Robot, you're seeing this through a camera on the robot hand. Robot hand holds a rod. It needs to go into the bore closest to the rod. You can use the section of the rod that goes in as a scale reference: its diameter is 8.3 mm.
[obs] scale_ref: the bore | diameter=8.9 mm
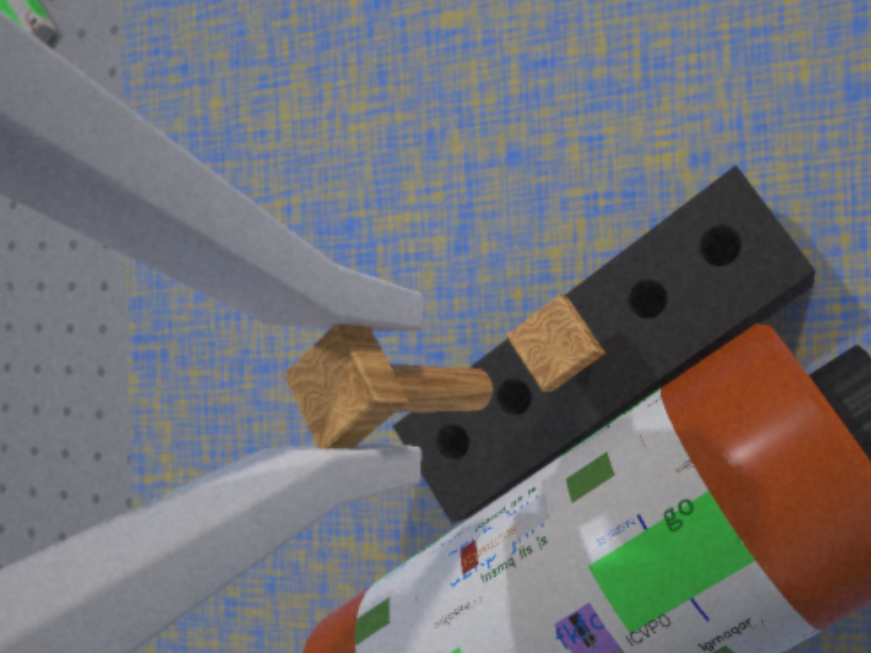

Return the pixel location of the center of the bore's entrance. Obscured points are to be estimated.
(513, 397)

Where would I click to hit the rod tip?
(475, 389)

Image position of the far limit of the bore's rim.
(497, 397)

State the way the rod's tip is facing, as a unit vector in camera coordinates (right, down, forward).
[0.50, -0.01, 0.86]

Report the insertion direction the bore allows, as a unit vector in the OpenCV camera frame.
[0.31, 0.00, 0.95]

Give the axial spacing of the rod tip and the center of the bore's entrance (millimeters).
38.7

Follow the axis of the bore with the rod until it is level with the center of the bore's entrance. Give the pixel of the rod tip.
(538, 392)

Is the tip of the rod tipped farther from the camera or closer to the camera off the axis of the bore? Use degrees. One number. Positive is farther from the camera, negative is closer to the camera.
-12

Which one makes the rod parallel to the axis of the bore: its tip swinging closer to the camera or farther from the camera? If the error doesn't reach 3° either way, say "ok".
farther

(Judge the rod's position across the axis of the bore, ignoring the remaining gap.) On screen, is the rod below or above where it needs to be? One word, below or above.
above

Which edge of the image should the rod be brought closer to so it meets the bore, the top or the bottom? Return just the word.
bottom

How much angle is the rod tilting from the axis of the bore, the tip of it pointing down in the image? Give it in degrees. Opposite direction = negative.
-1

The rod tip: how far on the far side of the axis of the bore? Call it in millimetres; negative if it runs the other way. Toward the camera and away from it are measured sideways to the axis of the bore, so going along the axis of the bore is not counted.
-6.4

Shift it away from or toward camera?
Away

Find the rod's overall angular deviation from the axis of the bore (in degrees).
12
